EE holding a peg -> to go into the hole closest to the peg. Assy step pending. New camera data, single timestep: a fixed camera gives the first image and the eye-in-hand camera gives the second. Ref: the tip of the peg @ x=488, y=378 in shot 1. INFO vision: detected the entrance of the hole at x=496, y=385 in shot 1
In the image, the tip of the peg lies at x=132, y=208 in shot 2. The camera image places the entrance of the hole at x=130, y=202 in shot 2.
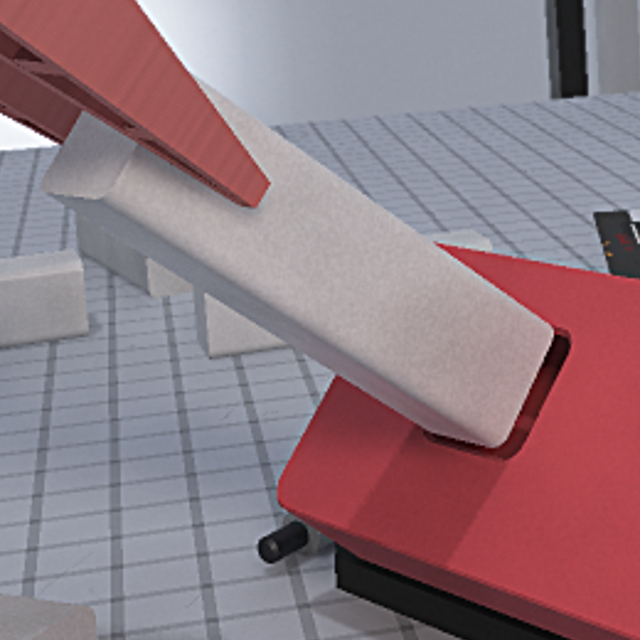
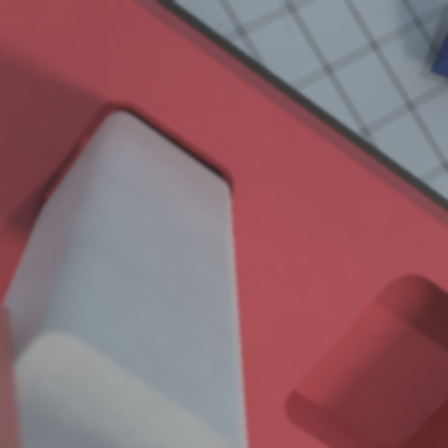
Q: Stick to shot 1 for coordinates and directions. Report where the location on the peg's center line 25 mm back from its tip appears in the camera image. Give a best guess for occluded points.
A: x=388, y=312
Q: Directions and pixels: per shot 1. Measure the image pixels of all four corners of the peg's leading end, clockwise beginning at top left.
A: x=476, y=311, x=559, y=326, x=501, y=450, x=420, y=429
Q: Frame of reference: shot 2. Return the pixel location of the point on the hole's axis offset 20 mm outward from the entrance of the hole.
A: x=135, y=245
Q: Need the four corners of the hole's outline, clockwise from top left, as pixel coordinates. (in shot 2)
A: x=113, y=97, x=236, y=182, x=146, y=298, x=28, y=221
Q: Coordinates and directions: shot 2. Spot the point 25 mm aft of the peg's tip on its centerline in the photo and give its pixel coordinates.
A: x=122, y=262
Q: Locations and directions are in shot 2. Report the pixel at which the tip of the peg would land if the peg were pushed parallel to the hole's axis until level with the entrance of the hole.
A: x=131, y=203
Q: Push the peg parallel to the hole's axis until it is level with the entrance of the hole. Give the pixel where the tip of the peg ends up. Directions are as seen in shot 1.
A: x=497, y=385
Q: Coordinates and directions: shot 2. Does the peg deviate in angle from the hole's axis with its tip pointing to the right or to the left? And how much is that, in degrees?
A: 5 degrees right
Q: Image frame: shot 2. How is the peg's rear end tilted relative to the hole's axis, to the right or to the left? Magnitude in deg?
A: 5 degrees left
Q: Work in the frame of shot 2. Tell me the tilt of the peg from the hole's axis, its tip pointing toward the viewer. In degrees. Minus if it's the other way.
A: -1
